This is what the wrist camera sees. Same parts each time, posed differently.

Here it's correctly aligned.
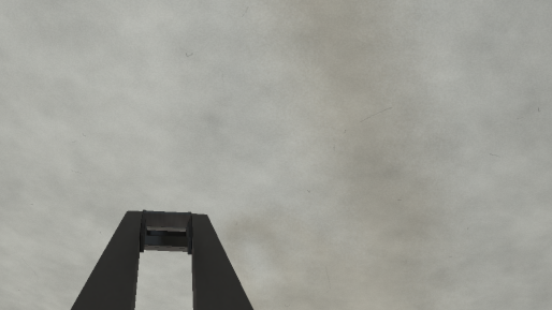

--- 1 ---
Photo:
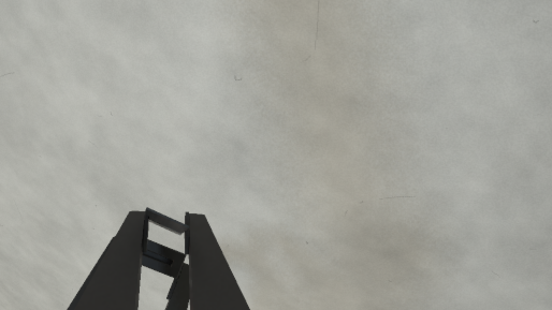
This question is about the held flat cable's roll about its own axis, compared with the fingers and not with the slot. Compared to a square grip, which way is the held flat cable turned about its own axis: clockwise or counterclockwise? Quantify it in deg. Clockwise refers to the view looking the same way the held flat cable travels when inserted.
22° clockwise
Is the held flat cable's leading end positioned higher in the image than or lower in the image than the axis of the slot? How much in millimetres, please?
9.4 mm higher
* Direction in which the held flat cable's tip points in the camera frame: [-0.17, 0.25, 0.95]
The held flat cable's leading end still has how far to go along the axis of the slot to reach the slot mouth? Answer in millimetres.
Hard to tell from nearly end-on: probably 0 to 20 mm. A side view would help.

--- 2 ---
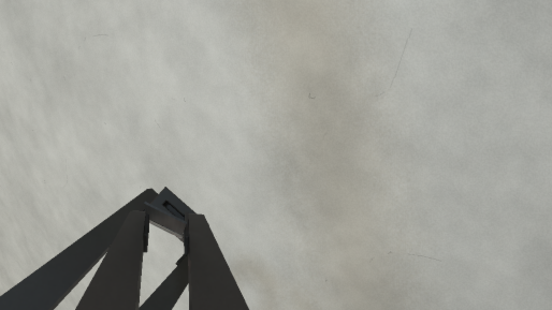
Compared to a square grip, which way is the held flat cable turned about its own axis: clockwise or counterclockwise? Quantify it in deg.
24° clockwise
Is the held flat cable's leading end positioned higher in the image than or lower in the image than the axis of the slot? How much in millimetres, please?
6.4 mm lower
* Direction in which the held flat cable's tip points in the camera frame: [-0.14, 0.31, 0.94]
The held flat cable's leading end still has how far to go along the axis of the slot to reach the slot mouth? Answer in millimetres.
Hard to tell from nearly end-on: probably 1 to 24 mm. A side view would help.

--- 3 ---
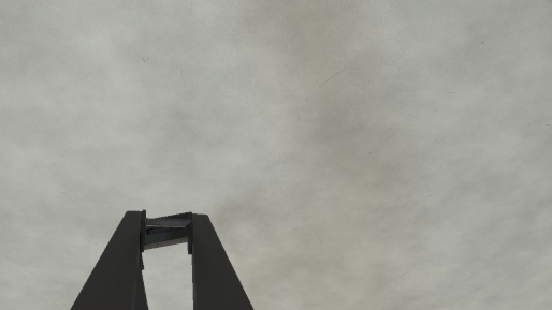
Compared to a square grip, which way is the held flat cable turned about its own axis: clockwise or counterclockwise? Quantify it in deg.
1° counterclockwise
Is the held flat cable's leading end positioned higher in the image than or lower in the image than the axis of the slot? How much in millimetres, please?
1.7 mm lower
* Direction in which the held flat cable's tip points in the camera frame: [-0.16, 0.23, 0.96]
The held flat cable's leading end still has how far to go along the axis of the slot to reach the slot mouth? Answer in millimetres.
Hard to tell from nearly end-on: probably 12 to 36 mm. A side view would help.

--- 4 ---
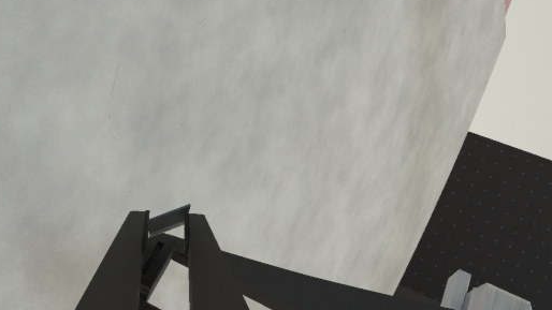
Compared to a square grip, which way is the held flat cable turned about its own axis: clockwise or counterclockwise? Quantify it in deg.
24° counterclockwise
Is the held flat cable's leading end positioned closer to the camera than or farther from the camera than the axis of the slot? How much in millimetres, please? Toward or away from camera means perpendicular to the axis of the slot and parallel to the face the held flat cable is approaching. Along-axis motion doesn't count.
8.6 mm farther
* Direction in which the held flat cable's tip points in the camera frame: [-0.14, 0.31, 0.94]
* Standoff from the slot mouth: 6.0 mm

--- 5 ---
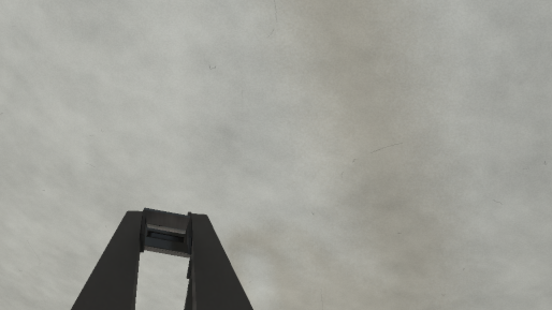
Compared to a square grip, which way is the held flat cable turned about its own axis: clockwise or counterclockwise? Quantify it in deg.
8° clockwise
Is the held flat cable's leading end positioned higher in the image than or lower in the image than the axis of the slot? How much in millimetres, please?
0.4 mm higher
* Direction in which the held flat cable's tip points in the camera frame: [-0.14, 0.31, 0.94]
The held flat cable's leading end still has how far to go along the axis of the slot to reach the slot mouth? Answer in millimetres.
Hard to tell from nearly end-on: probably 7 to 30 mm. A side view would help.
